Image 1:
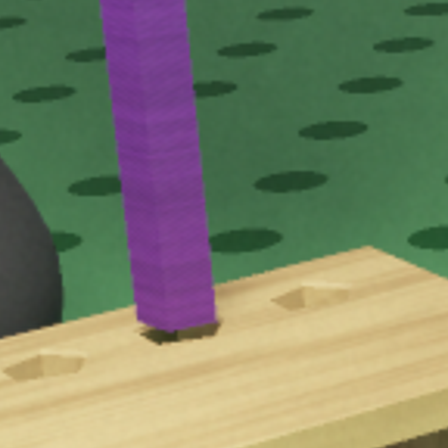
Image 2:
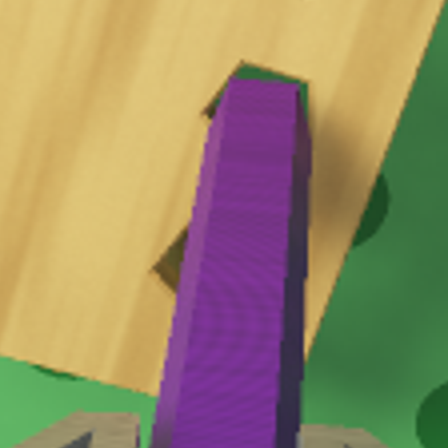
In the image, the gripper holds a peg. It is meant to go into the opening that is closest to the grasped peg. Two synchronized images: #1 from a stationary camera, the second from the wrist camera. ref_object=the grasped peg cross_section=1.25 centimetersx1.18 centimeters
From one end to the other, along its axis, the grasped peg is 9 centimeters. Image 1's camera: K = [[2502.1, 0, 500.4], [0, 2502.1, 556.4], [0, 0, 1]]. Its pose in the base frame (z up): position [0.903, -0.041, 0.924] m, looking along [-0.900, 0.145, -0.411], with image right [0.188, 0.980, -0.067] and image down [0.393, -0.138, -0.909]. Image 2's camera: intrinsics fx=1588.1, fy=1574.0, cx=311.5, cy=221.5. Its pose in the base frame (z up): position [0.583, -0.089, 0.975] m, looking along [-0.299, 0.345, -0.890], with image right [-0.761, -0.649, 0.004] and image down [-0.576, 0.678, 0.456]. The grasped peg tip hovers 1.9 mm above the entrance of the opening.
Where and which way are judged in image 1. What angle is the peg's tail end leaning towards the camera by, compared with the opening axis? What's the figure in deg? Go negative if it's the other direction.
1

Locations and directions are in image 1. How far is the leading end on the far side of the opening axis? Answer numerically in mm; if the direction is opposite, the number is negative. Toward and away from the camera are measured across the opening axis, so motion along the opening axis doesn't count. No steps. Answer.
-0.1

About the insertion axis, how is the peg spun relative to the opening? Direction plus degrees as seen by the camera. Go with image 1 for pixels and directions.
CCW 13°

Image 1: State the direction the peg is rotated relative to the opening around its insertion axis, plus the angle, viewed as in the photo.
counterclockwise, 13°

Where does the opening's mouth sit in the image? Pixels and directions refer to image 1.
(181, 328)

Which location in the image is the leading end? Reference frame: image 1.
(180, 316)

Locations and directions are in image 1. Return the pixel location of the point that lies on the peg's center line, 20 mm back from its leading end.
(166, 188)

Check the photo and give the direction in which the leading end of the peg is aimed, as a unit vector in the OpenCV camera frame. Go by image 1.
[0.05, 0.91, 0.42]

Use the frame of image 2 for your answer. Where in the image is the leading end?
(260, 122)

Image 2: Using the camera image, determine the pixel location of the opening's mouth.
(262, 116)

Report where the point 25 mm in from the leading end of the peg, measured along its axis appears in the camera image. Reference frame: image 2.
(249, 219)

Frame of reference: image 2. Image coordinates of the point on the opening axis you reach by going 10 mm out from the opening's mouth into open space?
(260, 151)

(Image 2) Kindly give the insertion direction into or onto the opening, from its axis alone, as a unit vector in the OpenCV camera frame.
[0.00, -0.46, 0.89]

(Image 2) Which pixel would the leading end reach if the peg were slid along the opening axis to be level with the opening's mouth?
(261, 115)

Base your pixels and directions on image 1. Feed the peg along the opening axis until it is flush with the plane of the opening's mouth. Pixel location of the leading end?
(181, 328)
